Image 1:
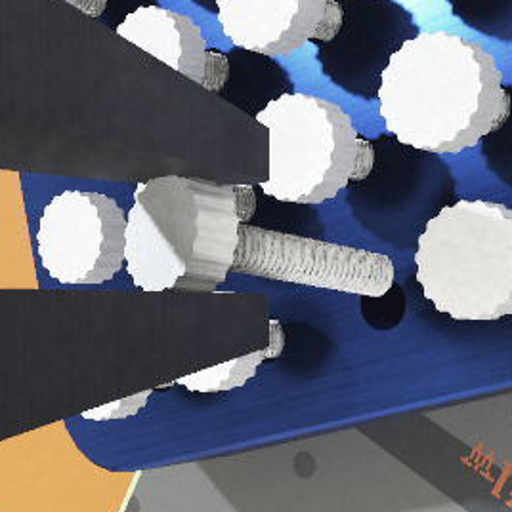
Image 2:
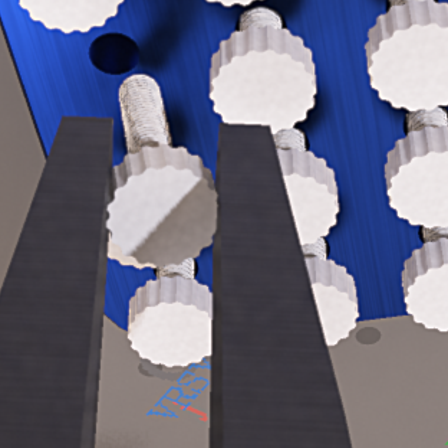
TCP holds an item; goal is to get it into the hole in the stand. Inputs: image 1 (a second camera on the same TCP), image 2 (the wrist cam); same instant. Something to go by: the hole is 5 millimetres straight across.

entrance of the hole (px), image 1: [382, 304]

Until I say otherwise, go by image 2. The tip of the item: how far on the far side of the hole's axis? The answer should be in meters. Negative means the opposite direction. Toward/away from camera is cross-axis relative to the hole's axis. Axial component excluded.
+0.0017

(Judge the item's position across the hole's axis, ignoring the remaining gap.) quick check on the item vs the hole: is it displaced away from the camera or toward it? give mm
away from the camera, 1.7 mm

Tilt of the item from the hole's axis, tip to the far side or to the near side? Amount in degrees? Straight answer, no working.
far side, 12°

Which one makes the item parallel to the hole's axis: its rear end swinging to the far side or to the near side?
far side
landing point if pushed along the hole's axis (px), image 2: [140, 70]
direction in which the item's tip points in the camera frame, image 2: [-0.09, -0.48, 0.87]
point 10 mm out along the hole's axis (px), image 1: [323, 304]
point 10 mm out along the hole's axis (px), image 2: [108, 116]
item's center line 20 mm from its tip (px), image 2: [158, 191]
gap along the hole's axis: 0.0036 m

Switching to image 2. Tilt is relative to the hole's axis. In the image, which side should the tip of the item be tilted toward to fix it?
Right

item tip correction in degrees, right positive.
6
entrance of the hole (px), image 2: [114, 53]
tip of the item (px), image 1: [378, 275]
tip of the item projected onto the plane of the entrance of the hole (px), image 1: [399, 276]
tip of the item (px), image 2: [139, 92]
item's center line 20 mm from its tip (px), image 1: [206, 241]

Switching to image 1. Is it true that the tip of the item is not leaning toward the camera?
No

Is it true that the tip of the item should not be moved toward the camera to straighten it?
Yes
